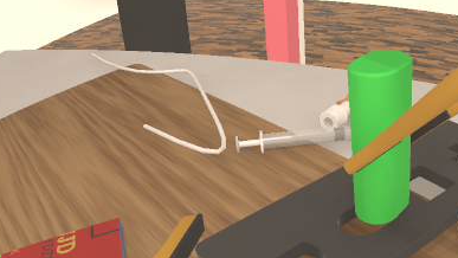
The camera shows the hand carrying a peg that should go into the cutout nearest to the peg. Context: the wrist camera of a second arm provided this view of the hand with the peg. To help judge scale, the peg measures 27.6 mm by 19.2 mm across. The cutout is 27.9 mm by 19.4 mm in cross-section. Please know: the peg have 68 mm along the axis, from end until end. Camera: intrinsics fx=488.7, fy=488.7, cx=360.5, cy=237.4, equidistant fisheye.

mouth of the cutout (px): [366, 217]
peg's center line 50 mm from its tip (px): [381, 104]
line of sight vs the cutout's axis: 53°
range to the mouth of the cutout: 21.5 cm
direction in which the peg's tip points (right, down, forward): [0.04, 0.74, 0.67]
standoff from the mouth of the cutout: 3.7 mm
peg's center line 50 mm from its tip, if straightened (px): [387, 102]
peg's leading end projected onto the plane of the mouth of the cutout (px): [382, 213]
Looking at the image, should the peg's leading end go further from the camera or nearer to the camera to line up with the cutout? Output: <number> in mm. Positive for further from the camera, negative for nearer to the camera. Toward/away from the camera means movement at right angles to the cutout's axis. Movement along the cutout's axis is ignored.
-3.4
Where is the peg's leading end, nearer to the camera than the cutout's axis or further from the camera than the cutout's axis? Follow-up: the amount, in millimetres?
further, 3.4 mm
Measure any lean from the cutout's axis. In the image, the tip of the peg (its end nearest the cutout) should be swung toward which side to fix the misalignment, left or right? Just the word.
left
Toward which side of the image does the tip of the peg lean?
Right
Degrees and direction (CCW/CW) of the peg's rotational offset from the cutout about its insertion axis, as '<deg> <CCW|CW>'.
10 CCW
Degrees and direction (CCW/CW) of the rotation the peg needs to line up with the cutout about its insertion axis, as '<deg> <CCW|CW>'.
10 CW
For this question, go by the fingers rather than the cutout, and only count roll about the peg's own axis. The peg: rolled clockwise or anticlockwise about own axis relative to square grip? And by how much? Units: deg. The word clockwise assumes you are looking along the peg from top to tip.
anticlockwise, 10°
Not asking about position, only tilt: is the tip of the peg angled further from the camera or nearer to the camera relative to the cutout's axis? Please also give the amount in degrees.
further, 3°
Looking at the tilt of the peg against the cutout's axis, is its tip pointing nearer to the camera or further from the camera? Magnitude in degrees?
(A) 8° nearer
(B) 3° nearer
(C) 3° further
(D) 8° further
C
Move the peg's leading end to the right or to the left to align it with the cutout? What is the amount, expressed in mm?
left, 6.9 mm
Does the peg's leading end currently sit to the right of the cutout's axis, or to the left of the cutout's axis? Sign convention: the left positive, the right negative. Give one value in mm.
-6.9
